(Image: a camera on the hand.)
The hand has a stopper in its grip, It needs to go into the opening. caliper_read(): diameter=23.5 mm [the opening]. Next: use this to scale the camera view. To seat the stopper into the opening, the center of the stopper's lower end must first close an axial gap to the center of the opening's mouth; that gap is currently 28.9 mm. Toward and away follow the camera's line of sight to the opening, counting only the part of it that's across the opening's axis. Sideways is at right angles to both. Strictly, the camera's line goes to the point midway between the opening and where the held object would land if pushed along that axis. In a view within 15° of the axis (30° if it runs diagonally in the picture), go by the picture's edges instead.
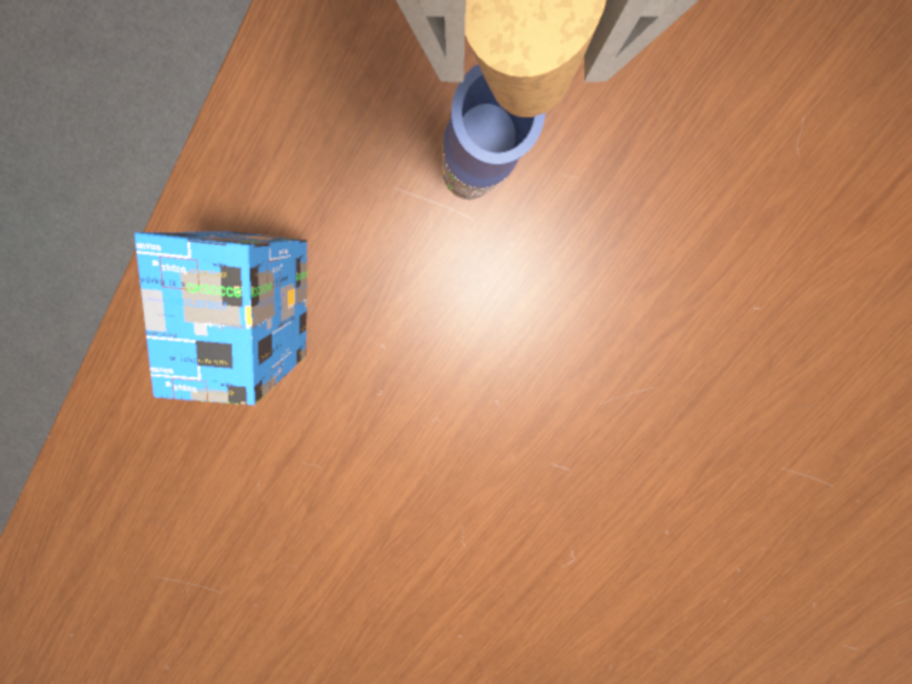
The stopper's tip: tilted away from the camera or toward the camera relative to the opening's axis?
Away

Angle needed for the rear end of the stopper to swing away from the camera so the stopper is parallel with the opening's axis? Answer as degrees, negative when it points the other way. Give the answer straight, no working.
7

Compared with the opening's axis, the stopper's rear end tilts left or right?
Left

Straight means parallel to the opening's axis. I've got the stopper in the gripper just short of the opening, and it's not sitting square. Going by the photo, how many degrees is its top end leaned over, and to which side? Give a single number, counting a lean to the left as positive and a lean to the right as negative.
11°

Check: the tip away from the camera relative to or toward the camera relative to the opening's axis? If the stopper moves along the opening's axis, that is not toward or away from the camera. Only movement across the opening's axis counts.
Away

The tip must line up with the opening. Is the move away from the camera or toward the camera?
Toward

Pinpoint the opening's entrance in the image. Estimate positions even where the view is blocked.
[498, 112]

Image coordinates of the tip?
[531, 70]

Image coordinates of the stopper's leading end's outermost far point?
[554, 24]

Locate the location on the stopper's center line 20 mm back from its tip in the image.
[531, 32]

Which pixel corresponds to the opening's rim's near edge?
[479, 147]

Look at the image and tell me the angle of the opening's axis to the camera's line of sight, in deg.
16

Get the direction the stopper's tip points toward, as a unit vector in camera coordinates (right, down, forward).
[0.18, -0.29, 0.94]

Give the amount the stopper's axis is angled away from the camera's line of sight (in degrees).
18

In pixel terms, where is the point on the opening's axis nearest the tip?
[515, 79]

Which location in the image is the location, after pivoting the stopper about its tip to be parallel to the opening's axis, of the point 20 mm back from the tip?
[553, 30]

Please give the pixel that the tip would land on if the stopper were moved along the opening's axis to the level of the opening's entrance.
[510, 105]
